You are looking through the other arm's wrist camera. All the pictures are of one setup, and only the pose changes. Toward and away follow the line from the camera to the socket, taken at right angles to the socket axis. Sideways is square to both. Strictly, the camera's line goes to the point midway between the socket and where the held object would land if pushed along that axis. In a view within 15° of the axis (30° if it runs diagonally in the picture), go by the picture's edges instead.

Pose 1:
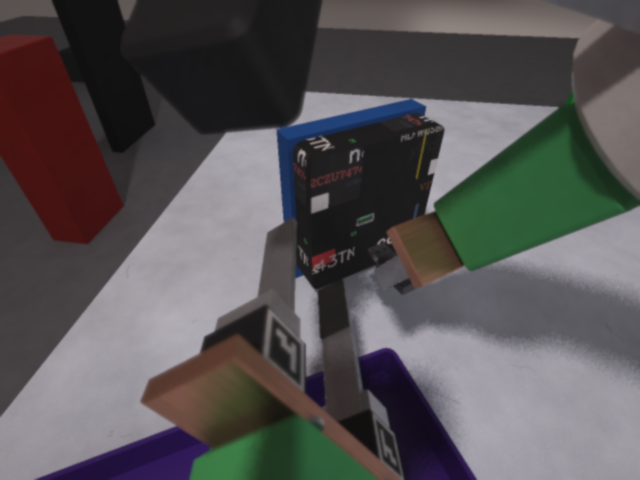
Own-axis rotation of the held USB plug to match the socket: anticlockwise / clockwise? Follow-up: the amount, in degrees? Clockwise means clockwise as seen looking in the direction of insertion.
1° anticlockwise
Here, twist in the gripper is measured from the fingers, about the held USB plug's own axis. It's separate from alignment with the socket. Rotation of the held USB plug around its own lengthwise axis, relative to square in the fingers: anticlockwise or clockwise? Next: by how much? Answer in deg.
1° clockwise
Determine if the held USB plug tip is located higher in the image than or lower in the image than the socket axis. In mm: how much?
8 mm lower
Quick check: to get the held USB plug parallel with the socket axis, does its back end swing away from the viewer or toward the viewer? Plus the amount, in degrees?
0°
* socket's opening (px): (365, 219)

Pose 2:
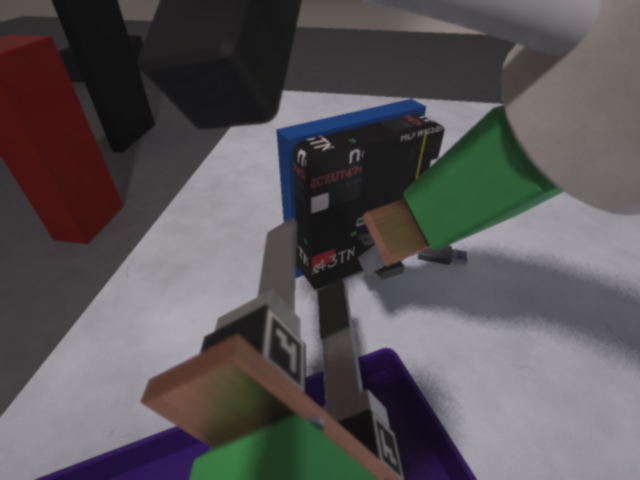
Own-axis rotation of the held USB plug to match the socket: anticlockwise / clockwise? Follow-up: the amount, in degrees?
1° clockwise
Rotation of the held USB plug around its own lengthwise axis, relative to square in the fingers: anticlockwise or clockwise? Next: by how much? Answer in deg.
1° anticlockwise
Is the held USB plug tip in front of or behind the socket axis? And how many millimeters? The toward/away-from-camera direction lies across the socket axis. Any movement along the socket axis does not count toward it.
12 mm behind
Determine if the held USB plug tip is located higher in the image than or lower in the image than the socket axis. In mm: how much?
8 mm lower
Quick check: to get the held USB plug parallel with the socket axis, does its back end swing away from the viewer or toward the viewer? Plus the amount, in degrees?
4° away
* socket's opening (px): (365, 219)

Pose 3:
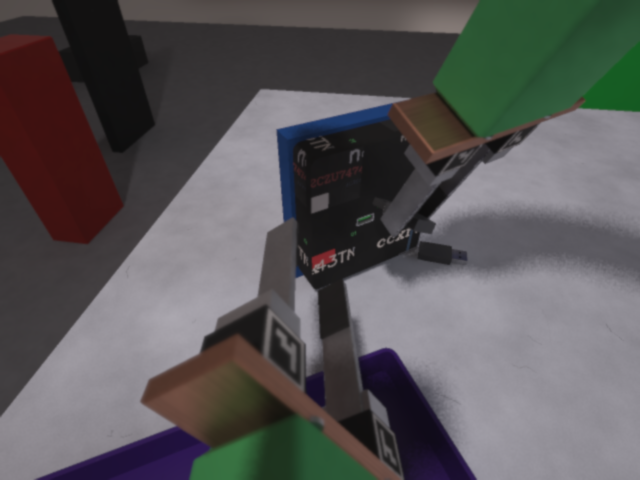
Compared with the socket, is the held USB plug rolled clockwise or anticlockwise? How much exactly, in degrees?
28° clockwise
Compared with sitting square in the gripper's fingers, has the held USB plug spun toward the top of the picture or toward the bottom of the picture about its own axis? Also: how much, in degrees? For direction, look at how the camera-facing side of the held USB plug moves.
28° up
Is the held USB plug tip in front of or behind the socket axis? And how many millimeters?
15 mm in front
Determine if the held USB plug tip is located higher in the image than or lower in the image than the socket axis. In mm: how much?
14 mm higher
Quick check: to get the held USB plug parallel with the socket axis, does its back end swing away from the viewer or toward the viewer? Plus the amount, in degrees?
5° away
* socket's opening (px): (365, 219)

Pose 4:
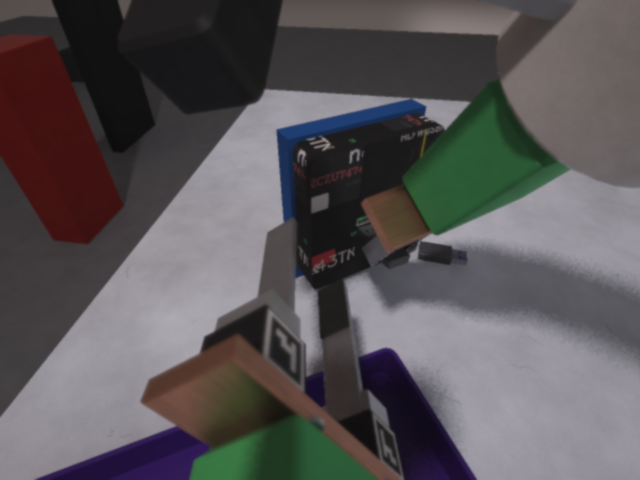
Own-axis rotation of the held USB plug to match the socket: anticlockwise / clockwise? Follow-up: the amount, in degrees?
5° anticlockwise
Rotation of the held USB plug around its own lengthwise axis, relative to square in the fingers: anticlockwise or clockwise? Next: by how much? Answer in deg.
8° clockwise
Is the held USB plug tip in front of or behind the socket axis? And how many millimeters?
6 mm behind
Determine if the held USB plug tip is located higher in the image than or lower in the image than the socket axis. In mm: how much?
4 mm lower
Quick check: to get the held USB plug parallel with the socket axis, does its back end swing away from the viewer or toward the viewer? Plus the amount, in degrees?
0°
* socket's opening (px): (365, 219)

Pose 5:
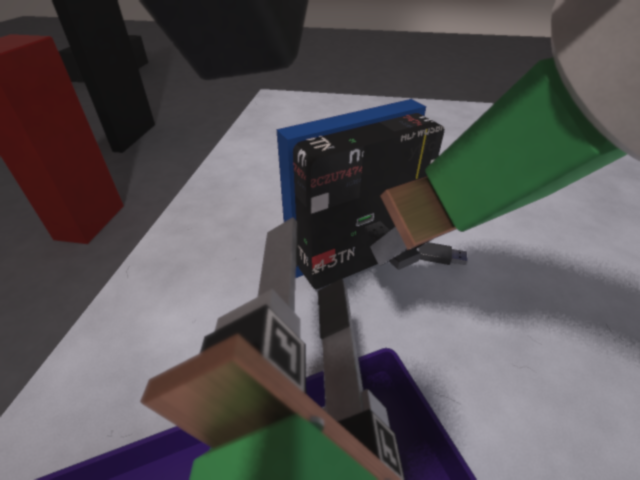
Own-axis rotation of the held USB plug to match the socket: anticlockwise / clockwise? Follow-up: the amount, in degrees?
0°
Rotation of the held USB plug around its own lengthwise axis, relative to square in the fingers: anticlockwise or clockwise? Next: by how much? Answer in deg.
0°
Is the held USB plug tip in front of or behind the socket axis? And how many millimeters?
0 mm
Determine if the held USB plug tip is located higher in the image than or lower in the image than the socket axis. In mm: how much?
0 mm
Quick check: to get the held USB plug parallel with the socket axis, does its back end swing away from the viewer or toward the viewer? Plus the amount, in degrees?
0°
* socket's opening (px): (365, 219)

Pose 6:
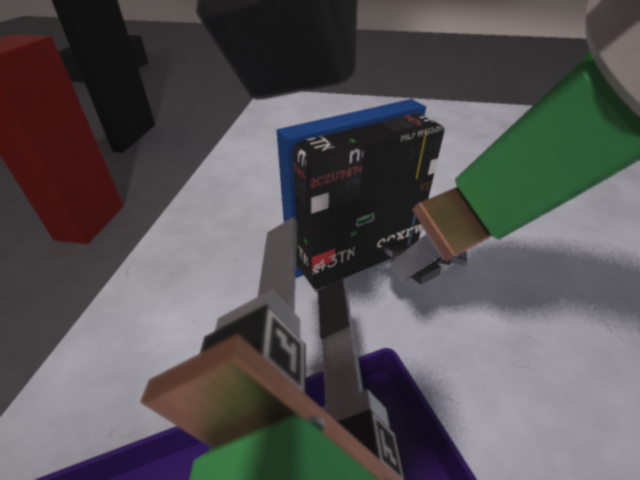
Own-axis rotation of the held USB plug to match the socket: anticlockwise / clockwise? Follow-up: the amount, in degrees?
0°
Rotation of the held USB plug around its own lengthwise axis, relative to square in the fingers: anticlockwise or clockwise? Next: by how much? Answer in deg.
0°
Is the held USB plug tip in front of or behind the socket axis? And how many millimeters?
9 mm behind
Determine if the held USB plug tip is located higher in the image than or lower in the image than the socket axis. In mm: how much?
1 mm lower
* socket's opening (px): (365, 219)

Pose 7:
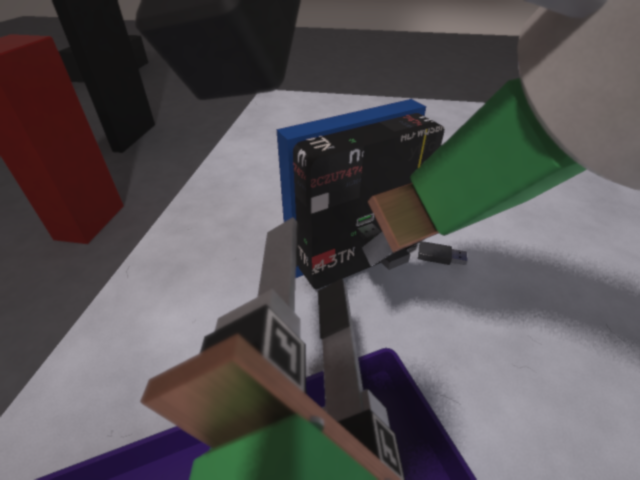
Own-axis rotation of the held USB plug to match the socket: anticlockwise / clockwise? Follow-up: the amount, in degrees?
1° anticlockwise
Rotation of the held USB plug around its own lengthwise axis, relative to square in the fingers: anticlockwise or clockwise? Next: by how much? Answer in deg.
1° clockwise
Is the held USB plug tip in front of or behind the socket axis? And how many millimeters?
5 mm behind
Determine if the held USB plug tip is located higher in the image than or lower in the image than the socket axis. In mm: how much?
4 mm lower
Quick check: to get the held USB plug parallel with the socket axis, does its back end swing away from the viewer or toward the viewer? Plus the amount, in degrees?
0°
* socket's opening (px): (365, 219)

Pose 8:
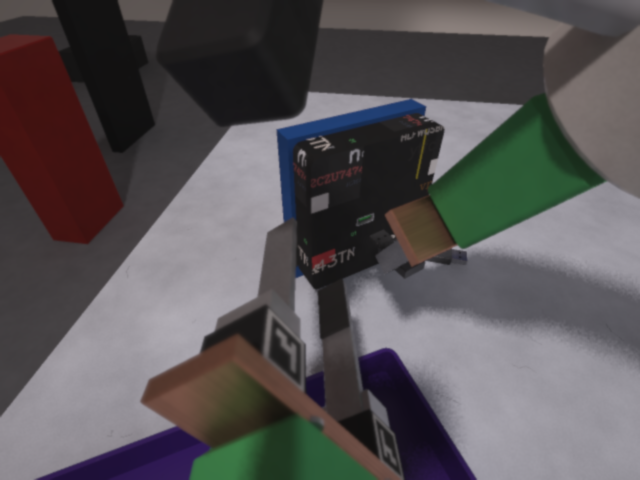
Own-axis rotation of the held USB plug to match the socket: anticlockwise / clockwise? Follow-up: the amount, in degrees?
1° clockwise
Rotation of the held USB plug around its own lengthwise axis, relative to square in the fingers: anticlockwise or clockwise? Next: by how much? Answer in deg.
0°
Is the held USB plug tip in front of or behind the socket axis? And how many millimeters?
8 mm behind
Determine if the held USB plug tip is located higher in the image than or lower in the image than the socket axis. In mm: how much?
2 mm lower
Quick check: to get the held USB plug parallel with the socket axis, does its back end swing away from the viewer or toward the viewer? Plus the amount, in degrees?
3° toward
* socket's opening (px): (365, 219)
